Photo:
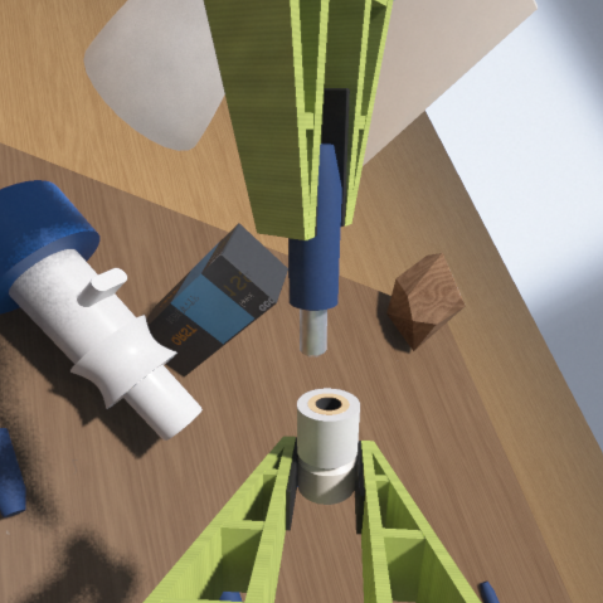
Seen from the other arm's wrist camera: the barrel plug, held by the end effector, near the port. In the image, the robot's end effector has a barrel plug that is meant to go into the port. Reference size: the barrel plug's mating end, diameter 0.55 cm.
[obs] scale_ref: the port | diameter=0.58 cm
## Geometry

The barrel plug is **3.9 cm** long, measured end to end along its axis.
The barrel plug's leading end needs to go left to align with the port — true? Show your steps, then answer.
Tip at [312, 353], port at [328, 403]
Gap along the axis ≈ 11.1 mm
Pushed straight in, it lands at [312, 399]
Its miss has a component of 16.2 px left
Scale that way ≈ 4.66 px/mm
Offset = 16.2 / 4.66 = 3.5 mm
Final answer: No

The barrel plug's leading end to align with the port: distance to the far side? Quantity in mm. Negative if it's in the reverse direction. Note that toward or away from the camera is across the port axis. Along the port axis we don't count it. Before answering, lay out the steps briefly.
Tip at [312, 353], port at [328, 403]
Gap along the axis ≈ 11.1 mm
Pushed straight in, it lands at [312, 399]
Its miss has a component of 4.2 px to the far side
Scale that way ≈ 2.39 px/mm
Offset = 4.2 / 2.39 = 1.8 mm
Final answer: -1.8

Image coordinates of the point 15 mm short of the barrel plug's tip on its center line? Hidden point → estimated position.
[313, 282]

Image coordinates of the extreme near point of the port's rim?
[328, 411]

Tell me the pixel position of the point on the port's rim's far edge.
[328, 397]

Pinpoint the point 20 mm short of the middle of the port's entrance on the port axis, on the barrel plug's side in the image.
[331, 315]

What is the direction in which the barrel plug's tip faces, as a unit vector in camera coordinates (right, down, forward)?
[-0.03, 0.89, 0.46]

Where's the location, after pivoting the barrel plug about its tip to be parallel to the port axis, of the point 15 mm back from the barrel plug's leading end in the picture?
[313, 282]
